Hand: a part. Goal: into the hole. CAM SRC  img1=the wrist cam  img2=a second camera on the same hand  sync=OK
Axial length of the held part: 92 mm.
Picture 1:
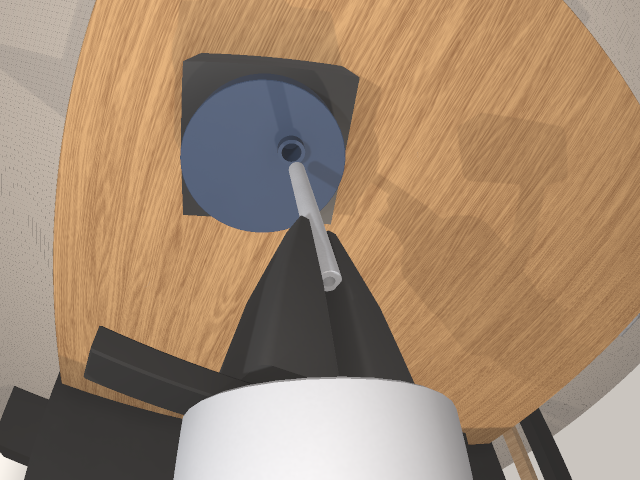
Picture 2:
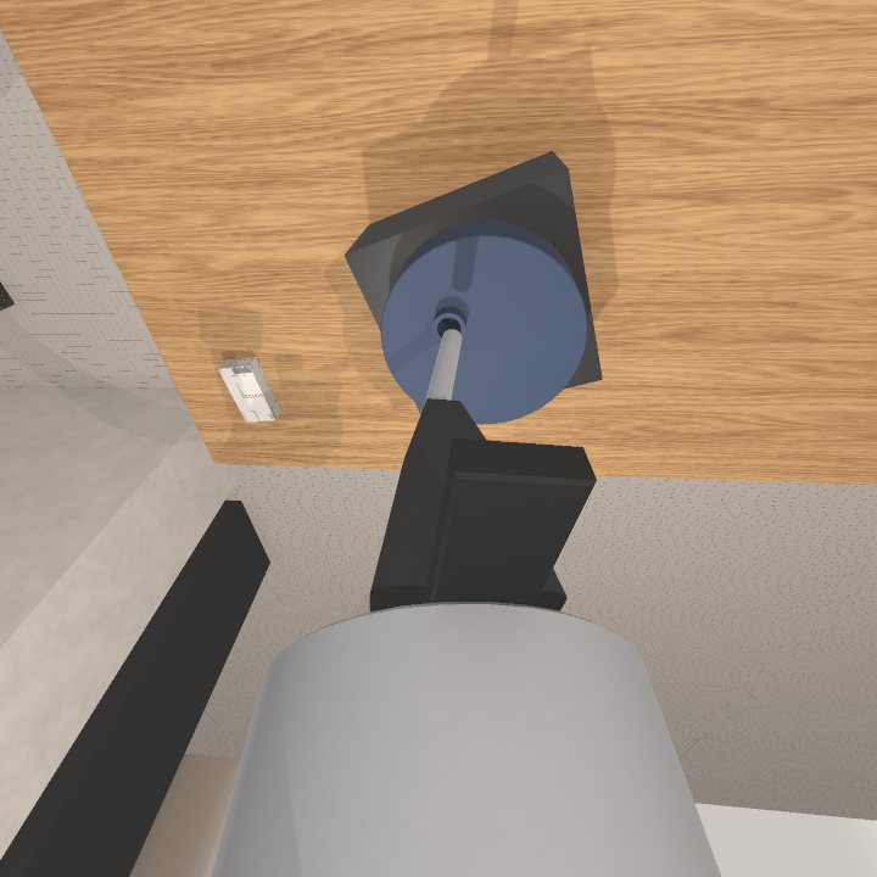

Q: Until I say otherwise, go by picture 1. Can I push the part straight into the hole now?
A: No. Tilt the part's rear end 3° left, pivoting on its tip. Shift the part 1.3 mm left and 3.9 mm toward the camera. Then push it straight in.
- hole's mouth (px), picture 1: (291,152)
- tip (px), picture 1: (296,169)
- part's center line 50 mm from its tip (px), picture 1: (310,215)
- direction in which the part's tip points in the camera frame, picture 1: [-0.14, -0.57, 0.81]
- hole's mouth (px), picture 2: (449,329)
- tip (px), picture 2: (452,338)
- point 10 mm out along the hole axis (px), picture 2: (447,339)
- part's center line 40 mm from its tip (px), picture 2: (441,386)
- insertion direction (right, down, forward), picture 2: [0.09, -0.63, 0.77]
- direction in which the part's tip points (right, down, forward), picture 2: [0.12, -0.61, 0.79]
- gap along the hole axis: 15.9 mm
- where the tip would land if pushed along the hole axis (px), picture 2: (454,322)
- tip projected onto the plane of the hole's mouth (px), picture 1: (294,158)

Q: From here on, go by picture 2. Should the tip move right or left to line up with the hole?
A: left

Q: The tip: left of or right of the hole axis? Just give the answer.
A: right
